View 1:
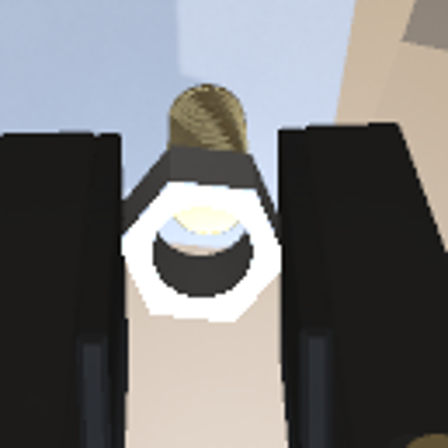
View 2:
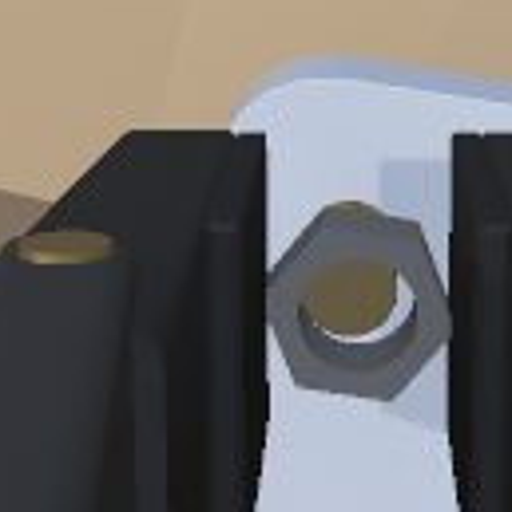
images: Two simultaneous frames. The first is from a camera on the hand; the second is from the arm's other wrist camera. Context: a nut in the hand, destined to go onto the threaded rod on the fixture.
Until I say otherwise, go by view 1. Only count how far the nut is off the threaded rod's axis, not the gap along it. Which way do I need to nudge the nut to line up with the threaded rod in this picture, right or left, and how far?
Right, 0.7 mm

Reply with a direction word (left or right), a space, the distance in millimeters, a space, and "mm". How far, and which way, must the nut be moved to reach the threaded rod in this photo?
right 0.7 mm
